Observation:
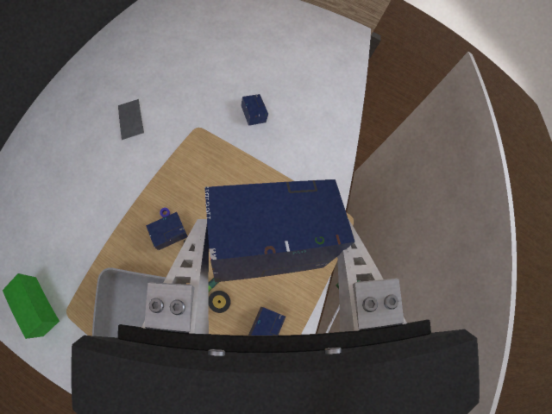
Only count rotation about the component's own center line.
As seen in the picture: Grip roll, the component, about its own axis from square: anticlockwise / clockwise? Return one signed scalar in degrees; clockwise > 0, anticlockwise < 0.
9.8
